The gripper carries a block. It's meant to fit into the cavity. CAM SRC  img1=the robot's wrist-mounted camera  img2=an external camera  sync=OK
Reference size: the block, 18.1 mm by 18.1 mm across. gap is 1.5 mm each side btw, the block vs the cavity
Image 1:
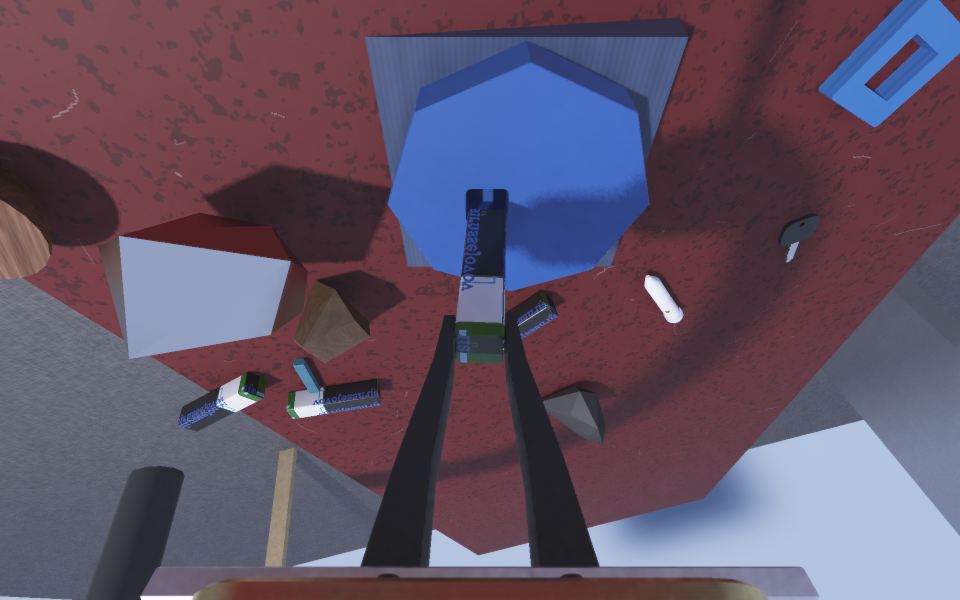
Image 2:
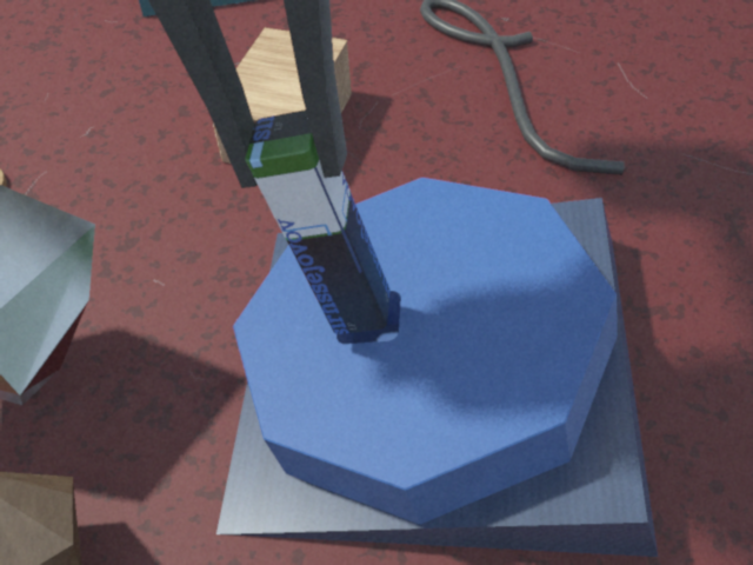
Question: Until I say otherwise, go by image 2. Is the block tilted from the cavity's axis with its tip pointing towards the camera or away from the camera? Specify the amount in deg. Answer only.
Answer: towards, 2°
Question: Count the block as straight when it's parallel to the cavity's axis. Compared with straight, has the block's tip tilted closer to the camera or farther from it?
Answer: Closer to the camera.
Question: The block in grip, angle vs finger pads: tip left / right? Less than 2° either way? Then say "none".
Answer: right
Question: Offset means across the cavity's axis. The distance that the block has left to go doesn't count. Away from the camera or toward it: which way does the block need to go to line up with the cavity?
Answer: away
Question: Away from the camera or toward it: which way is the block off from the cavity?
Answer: toward
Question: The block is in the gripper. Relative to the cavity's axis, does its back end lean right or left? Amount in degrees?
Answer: left, 2°
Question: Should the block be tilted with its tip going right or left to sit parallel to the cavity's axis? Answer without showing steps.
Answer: left
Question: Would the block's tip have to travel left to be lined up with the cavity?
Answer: no
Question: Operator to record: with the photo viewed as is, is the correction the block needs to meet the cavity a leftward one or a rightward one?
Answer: Rightward
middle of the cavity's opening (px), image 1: (486, 206)
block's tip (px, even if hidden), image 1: (487, 224)
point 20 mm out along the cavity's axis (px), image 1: (487, 233)
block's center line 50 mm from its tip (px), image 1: (482, 301)
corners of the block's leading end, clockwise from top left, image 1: (469, 209), (505, 210), (503, 238), (469, 237)
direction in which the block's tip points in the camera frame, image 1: [0.05, -0.75, 0.66]
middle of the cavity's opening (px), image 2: (369, 317)
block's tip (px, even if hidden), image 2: (362, 310)
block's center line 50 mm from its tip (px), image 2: (311, 199)
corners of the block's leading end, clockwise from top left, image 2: (339, 293), (389, 287), (385, 328), (333, 334)
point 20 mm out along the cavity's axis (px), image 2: (354, 278)
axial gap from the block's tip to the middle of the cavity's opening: 8.5 mm
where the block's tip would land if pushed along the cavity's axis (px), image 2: (368, 326)
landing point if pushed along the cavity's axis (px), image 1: (486, 213)
